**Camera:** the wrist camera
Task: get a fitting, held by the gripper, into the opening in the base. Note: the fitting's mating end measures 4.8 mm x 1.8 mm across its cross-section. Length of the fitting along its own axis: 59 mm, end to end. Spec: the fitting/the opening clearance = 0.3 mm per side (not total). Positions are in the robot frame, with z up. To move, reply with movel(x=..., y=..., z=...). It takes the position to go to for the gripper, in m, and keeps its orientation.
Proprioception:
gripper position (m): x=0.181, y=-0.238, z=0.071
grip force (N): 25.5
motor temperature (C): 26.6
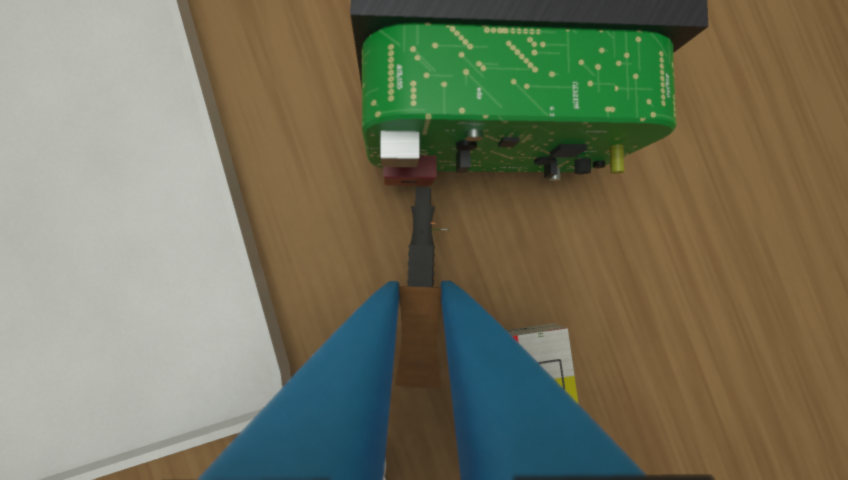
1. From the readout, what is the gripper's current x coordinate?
0.181
